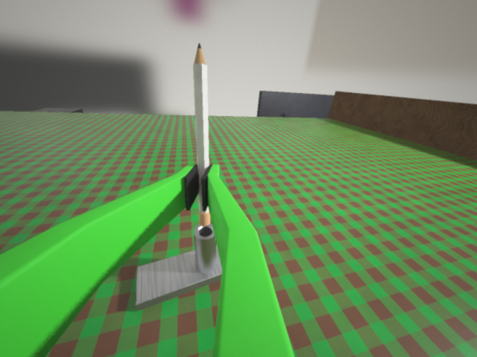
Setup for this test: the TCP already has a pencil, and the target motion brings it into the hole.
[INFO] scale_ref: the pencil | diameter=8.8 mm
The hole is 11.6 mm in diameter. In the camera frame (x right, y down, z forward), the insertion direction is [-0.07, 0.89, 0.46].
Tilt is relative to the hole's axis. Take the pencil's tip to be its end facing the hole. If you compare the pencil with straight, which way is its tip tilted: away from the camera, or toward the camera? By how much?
Toward the camera, 9 degrees
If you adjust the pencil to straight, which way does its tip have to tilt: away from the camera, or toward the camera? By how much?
Away from the camera, 9 degrees
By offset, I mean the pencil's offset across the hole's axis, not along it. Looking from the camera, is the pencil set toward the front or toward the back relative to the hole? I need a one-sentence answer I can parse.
It is set toward the front.
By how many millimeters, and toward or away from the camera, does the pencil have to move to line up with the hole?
2.7 mm away from the camera.
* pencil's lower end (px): [204, 223]
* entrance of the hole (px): [205, 230]
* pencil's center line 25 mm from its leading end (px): [203, 195]
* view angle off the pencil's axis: 56°
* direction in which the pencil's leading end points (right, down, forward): [-0.03, 0.95, 0.32]
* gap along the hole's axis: 10.3 mm
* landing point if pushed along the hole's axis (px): [205, 233]
